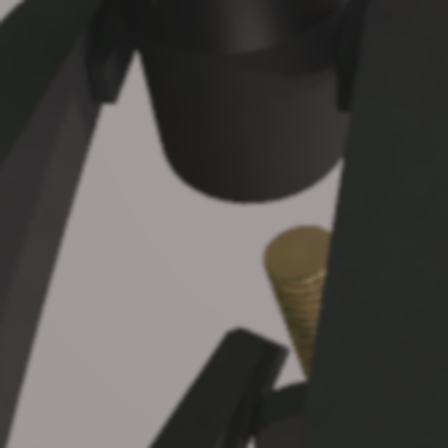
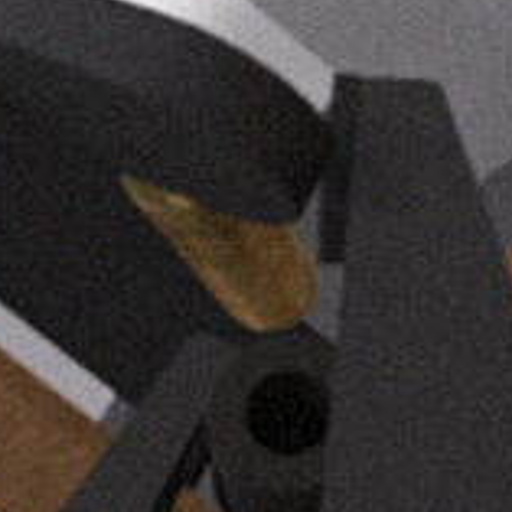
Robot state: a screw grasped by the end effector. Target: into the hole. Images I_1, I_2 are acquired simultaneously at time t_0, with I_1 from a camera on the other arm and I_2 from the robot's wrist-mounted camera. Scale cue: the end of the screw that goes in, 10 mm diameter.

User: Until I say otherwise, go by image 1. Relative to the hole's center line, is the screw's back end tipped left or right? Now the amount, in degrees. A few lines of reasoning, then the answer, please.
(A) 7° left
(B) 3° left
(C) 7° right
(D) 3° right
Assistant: Tip at [300, 251]
10 mm back along its center line: [317, 303]
If it were straight, that would be at [306, 294]
The difference has a component of 9.3 px right
At about 7.77 px/mm, that's 9.3 / 7.77 = 1.2 mm
Its back end leans asin(1.2 / 10) = 7° that way, so its tip points left
=> C

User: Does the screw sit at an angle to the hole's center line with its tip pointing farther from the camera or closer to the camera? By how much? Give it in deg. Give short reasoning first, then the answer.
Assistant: Tip at [300, 251]
10 mm back along its center line: [317, 303]
If it were straight, that would be at [306, 294]
The difference has a component of 12.4 px closer to the camera
At about 6.54 px/mm, that's 12.4 / 6.54 = 1.9 mm
Its back end leans asin(1.9 / 10) = 11° that way, so its tip points farther from the camera
=> 11° farther

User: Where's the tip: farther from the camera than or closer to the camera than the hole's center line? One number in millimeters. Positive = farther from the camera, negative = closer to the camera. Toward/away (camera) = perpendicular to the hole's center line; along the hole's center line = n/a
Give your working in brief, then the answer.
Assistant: Image 1: tip at [300, 251], hole at [256, 129]
Image 2: tip at [273, 286], hole at [289, 412]
Let g be the gap along the axis, d the offset away from image 1's camera, and s the offset to the right in image 1
s ≈ 2.8 mm
In image 1 it looks 15.7 mm out along the axis: 0.65 g - 0.76 d + 0.01 s = 15.7
In image 2 it looks 12.8 mm out along the axis: 0.34 g + 0.64 d + 0.69 s = 12.8
Solving: g = 27.1 mm, d = 2.6 mm
=> 2.6
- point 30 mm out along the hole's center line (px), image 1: [281, 284]
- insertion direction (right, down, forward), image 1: [0.02, -0.70, -0.71]
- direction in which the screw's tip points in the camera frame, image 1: [-0.14, -0.80, -0.58]
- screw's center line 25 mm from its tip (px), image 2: [196, 185]
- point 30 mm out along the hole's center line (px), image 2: [276, 308]
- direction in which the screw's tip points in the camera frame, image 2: [0.21, 0.43, 0.88]
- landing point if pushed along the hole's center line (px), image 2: [285, 382]
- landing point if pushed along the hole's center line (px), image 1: [280, 107]
